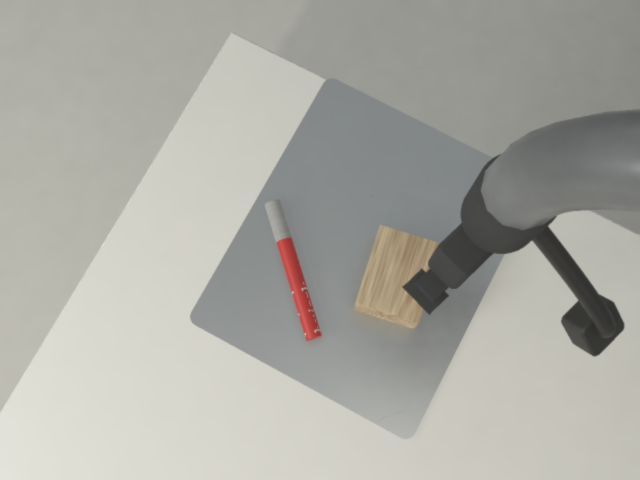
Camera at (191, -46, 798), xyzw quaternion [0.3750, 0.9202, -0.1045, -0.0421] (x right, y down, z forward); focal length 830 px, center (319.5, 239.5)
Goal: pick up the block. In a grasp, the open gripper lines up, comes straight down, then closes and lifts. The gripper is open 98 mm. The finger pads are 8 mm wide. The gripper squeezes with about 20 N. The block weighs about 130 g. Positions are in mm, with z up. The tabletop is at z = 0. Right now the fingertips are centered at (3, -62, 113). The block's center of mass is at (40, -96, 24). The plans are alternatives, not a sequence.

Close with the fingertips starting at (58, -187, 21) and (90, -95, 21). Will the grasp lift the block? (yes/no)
no

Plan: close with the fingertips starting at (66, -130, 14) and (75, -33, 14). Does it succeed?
No.

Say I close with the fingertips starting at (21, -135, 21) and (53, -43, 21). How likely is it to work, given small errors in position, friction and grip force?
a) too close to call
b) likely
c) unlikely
c

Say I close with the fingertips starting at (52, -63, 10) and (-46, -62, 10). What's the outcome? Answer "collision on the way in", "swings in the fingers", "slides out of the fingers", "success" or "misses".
collision on the way in

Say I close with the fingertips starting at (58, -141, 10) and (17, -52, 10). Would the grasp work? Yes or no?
Yes

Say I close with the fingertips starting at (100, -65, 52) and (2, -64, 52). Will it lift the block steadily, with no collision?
No.

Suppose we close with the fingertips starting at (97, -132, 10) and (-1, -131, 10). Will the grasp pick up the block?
No.

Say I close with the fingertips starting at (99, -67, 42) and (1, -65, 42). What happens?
It slips out as the fingers close.
